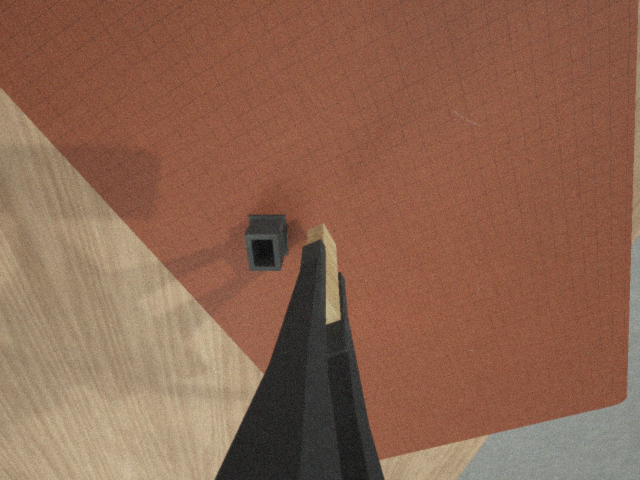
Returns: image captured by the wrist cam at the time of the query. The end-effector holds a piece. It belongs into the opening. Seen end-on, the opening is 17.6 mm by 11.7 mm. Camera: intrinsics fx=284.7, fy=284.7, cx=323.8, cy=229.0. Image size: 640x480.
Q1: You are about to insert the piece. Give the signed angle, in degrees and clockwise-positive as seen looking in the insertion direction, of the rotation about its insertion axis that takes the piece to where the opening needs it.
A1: +27°
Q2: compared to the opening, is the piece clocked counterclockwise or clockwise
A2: counterclockwise
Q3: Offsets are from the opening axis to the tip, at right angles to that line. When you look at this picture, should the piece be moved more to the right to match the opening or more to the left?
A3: left
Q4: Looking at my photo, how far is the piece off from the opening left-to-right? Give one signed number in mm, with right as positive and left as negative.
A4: +29.9 mm
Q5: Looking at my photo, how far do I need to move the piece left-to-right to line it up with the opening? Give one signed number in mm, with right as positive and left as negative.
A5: -29.9 mm
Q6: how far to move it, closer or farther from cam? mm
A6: farther, 17.7 mm
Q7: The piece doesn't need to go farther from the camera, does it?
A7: Yes, it does.
